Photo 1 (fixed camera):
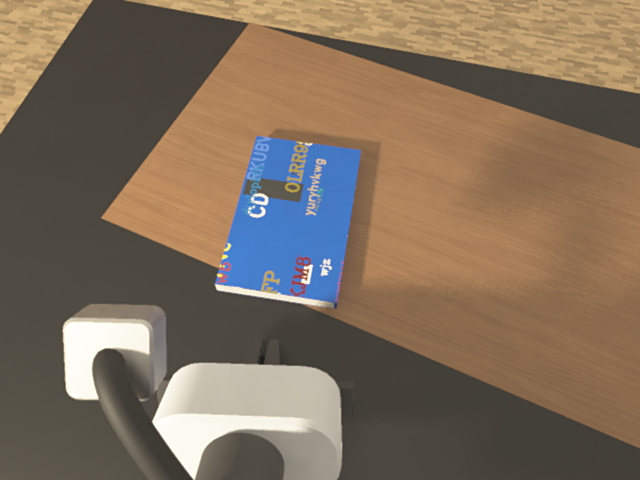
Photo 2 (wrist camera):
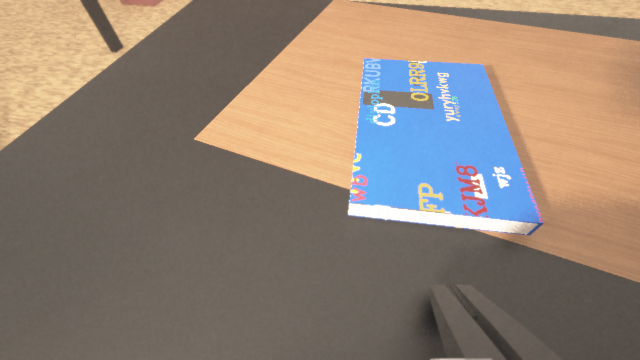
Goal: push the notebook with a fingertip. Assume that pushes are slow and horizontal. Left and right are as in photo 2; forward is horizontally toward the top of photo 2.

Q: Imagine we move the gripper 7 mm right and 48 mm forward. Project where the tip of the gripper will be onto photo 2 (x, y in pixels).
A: [436, 198]

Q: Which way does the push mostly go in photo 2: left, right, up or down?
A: up

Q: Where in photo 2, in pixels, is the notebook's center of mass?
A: [427, 126]

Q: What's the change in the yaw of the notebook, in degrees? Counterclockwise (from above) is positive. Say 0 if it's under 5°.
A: 0
